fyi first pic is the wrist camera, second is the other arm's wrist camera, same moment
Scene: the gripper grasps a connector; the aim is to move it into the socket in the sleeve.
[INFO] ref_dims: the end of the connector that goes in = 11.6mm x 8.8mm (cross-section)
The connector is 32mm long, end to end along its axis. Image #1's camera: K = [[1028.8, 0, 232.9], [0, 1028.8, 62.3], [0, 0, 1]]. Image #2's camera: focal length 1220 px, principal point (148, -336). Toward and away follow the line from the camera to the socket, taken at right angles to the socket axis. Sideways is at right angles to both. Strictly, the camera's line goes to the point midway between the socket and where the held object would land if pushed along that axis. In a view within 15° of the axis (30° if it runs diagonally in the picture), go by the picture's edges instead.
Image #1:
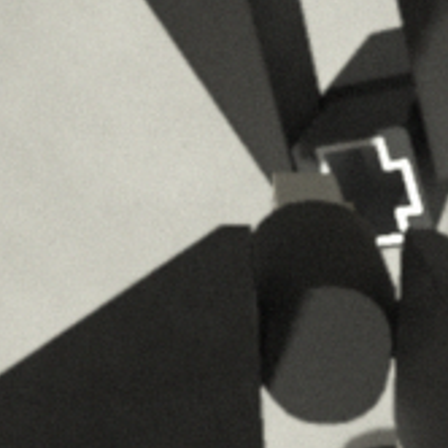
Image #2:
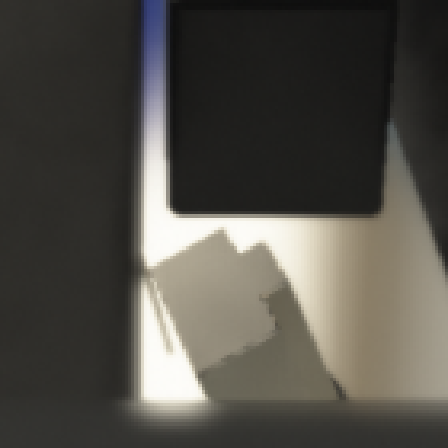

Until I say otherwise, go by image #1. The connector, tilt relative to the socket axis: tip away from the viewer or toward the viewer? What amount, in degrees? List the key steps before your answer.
Tip at (301, 222)
30 mm back along its center line: (325, 344)
If it were straight, that would be at (206, 374)
The difference has a component of 74.6 px toward the viewer
At about 9.87 px/mm, that's 74.6 / 9.87 = 7.6 mm
Its rear end leans asin(7.6 / 30) = 15° that way, so its tip points away from the viewer
Final answer: 15 degrees away
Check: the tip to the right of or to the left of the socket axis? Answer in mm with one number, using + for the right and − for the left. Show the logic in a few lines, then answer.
Tip at (301, 222), socket at (363, 193)
Gap along the axis ≈ 11.9 mm
Pushed straight in, it lands at (327, 180)
Its miss has a component of 37.2 px to the left
Scale that way ≈ 8.42 px/mm
Offset = 37.2 / 8.42 = 4.4 mm
Final answer: -4.4
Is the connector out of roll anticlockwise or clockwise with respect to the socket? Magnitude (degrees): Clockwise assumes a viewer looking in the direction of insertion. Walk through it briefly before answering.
Across its tip, its midline runs from (261, 222) to (341, 223)
Matched to the socket, that would run from (263, 233) to (339, 212)
So it's rolled about 18° clockwise
Final answer: 18 degrees clockwise
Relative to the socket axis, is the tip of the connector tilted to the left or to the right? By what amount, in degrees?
14 degrees left
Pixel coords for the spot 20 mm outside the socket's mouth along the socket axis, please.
(321, 272)
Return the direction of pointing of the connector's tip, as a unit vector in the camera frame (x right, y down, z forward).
[0.00, -0.18, 0.98]
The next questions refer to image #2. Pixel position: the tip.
(210, 295)
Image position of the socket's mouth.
(265, 138)
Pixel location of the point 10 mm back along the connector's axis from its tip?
(254, 394)
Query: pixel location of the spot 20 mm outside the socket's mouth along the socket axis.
(257, 352)
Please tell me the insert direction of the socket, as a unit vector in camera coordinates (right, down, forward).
[0.00, -0.95, -0.33]
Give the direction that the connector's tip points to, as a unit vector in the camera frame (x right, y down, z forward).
[-0.35, -0.89, -0.28]
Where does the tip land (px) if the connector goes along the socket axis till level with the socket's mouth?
(213, 161)
